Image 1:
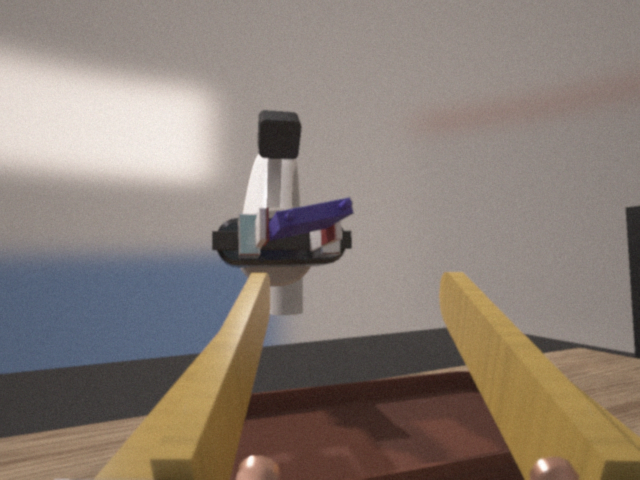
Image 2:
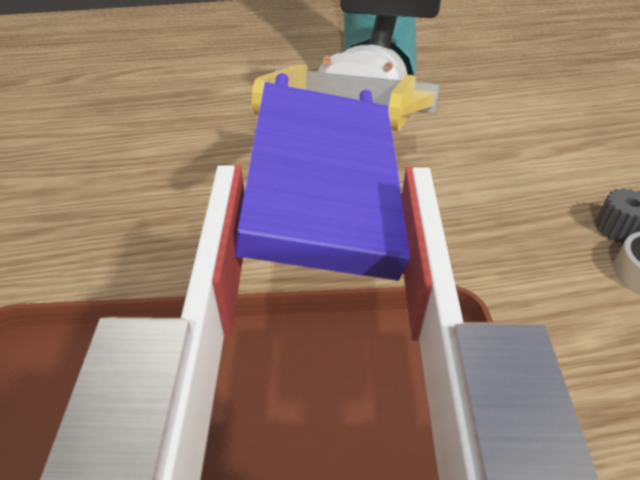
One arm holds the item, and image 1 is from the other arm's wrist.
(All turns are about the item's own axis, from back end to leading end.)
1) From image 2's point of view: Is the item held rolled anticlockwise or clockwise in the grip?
clockwise

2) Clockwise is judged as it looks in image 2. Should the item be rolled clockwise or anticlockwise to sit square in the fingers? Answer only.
anticlockwise

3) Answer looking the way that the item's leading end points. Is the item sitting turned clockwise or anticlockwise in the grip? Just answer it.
clockwise

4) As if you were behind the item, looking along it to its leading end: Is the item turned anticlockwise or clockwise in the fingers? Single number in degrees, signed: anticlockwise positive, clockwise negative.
-11.6
